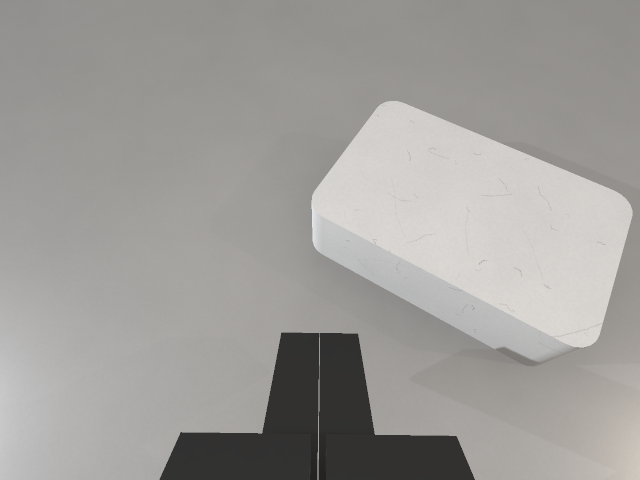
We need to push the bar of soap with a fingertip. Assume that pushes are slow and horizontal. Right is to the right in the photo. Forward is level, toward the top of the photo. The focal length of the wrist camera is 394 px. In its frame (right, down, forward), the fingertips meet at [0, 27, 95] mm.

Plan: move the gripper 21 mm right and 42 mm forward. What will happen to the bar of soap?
It slides, and turns clockwise by about 20° (seen from above).

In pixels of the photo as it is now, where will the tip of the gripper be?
[391, 207]

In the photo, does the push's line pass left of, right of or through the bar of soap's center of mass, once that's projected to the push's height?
Left of it
